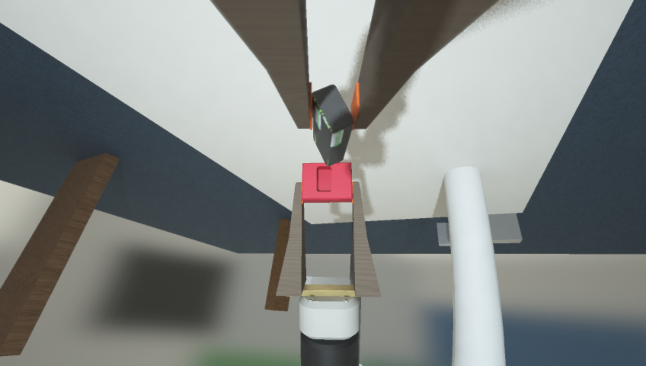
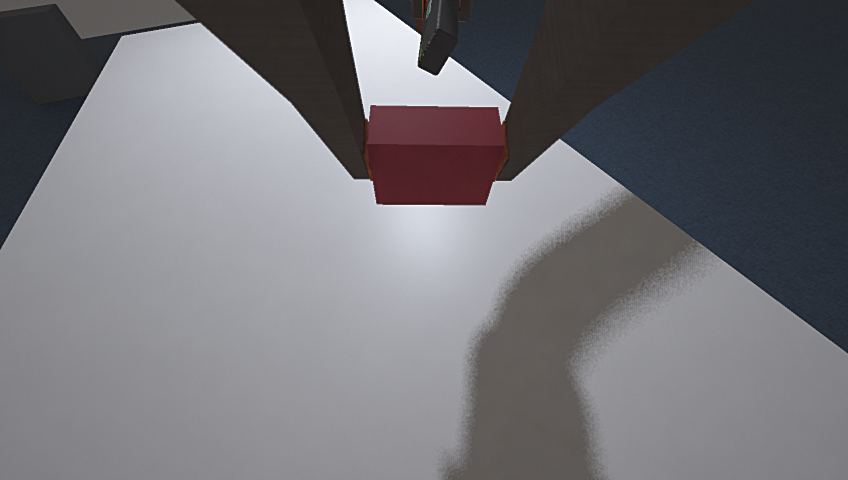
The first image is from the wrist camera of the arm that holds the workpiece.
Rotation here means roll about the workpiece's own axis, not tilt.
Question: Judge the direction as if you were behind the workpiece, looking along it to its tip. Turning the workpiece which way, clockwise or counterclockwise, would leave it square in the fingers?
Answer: clockwise
